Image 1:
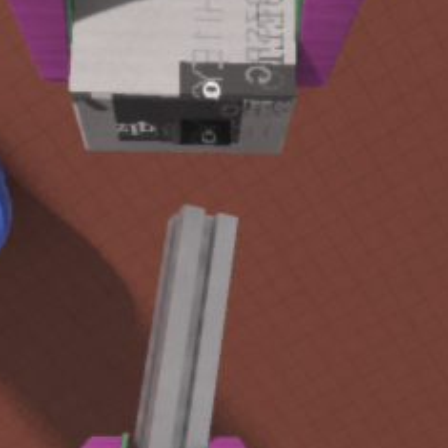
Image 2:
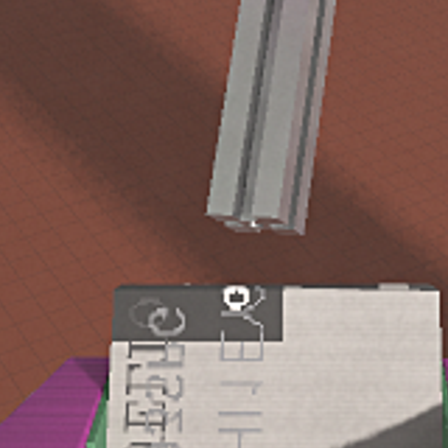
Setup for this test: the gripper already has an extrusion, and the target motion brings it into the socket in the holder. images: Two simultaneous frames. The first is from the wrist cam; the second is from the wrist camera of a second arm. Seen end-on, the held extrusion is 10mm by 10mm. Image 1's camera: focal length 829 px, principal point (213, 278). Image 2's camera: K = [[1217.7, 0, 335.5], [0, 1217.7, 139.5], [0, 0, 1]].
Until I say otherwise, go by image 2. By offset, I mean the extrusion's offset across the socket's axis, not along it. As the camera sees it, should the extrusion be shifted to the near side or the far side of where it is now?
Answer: the near side

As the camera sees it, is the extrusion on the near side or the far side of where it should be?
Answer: the far side

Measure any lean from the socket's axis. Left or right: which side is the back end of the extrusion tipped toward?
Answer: Right

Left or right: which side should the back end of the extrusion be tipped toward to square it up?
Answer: Left

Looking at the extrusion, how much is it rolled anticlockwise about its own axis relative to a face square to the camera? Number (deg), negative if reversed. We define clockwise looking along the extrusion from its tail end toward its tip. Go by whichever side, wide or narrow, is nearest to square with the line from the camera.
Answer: -23.2

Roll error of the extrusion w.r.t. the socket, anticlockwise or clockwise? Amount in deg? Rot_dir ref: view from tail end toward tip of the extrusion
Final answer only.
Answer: 19.0 degrees clockwise

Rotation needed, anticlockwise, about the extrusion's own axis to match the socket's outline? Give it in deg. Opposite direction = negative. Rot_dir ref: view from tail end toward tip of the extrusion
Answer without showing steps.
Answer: 19.0

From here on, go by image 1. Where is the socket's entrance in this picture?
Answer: (202, 132)

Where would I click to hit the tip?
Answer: (202, 218)

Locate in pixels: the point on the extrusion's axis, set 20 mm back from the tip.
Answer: (187, 324)

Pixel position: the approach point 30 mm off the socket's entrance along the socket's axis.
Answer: (200, 301)

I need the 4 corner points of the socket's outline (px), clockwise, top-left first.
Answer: (172, 118), (233, 119), (230, 145), (173, 144)

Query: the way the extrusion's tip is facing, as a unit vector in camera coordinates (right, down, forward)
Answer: [0.13, -0.96, 0.26]

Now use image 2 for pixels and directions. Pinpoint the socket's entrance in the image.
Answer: (252, 299)

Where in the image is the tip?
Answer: (255, 225)

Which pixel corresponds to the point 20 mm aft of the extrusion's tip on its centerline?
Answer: (277, 83)

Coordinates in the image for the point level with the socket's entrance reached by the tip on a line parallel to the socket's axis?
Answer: (254, 312)

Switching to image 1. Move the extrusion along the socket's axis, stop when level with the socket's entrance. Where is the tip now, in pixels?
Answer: (203, 160)

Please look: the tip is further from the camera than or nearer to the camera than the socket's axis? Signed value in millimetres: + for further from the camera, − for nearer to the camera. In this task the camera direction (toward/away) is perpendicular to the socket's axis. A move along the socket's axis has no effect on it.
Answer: 11.9

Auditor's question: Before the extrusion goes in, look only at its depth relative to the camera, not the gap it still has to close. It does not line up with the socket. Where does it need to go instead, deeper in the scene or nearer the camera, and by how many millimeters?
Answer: Nearer the camera, 11.9 mm
